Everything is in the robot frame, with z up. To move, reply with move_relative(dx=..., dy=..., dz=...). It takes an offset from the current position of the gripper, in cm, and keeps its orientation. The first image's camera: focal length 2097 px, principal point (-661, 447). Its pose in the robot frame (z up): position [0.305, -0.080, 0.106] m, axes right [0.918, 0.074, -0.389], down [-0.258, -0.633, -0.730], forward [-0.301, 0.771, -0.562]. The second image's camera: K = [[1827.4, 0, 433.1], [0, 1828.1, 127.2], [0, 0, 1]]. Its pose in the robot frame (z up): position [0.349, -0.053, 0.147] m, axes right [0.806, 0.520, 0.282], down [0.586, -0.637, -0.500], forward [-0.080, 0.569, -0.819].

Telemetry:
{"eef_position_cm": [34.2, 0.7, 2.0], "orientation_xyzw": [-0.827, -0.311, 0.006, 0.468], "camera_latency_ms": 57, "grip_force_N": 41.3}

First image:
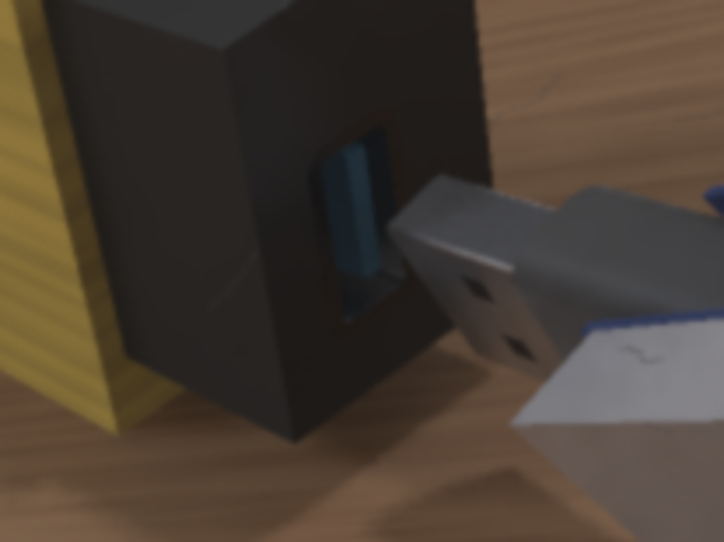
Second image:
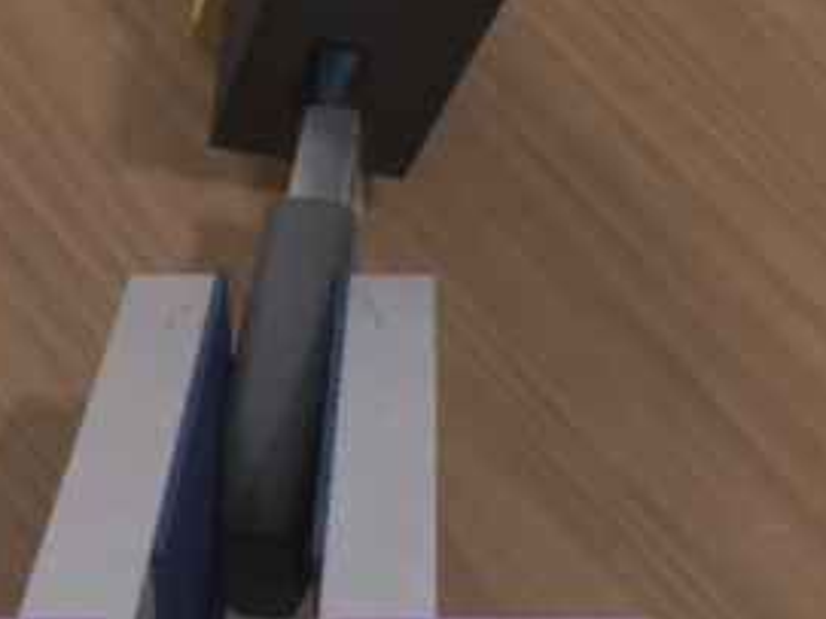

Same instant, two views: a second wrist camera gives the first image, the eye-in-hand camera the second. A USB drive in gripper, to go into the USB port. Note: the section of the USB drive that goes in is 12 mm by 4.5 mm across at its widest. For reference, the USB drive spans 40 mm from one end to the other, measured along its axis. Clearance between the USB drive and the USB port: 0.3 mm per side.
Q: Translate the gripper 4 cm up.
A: move_relative(dx=0.0, dy=0.0, dz=4.0)
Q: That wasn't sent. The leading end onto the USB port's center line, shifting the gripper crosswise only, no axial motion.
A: move_relative(dx=-0.1, dy=-0.1, dz=0.2)
